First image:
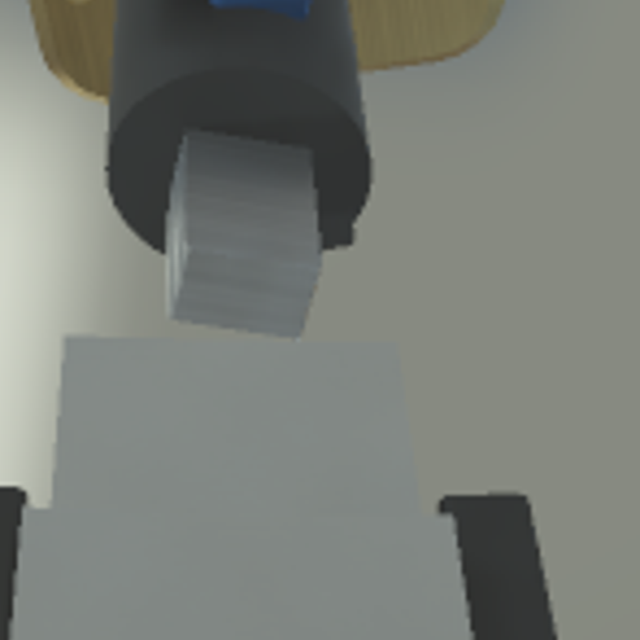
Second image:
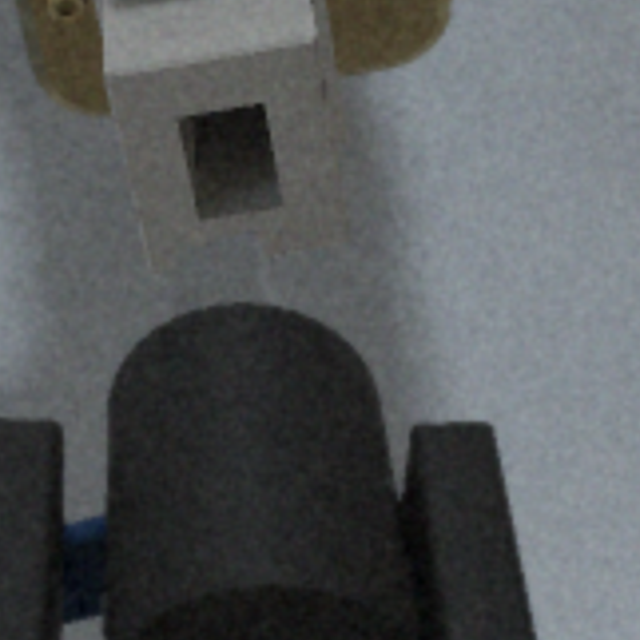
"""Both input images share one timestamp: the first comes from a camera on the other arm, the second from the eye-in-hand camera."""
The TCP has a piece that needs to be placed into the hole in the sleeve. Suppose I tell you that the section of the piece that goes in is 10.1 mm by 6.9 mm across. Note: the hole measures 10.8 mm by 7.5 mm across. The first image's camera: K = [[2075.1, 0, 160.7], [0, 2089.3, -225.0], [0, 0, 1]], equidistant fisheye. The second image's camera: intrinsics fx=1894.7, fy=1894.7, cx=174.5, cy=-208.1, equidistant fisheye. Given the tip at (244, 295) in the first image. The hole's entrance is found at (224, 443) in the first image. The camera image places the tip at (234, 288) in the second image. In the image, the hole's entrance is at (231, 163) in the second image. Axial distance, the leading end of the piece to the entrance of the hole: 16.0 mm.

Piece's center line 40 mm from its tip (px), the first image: (232, 32)
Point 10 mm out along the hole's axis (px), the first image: (222, 353)
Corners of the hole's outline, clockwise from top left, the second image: (176, 117), (264, 102), (283, 206), (198, 221)
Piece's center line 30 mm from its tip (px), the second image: (255, 546)
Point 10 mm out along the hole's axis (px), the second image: (236, 227)
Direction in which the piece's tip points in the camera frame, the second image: [-0.02, -0.36, 0.93]
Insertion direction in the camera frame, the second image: [-0.02, -0.36, 0.93]
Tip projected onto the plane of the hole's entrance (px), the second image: (225, 180)
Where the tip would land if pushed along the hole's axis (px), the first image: (250, 435)

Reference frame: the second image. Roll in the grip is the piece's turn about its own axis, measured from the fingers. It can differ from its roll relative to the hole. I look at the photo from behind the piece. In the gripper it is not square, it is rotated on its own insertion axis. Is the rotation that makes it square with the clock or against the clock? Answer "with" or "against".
with

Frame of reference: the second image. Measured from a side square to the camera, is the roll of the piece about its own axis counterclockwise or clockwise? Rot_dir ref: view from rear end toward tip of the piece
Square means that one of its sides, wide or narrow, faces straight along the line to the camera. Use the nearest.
Counterclockwise

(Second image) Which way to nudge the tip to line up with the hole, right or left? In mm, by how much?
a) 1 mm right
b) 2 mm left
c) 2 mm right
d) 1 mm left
a

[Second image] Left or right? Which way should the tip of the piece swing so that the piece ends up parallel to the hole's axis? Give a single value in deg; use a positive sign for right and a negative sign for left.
0

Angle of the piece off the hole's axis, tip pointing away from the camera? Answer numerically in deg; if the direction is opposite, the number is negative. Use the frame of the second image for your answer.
0

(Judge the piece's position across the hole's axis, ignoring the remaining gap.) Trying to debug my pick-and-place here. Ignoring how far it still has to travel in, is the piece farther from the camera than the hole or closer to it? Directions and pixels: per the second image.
Farther

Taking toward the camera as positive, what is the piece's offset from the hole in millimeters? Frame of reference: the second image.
-2 mm

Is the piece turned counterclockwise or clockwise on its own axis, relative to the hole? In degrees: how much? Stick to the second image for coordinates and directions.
Counterclockwise, 9 deg

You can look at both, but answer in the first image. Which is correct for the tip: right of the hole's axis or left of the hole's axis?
Right

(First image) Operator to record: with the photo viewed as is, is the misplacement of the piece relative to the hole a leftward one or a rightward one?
Rightward
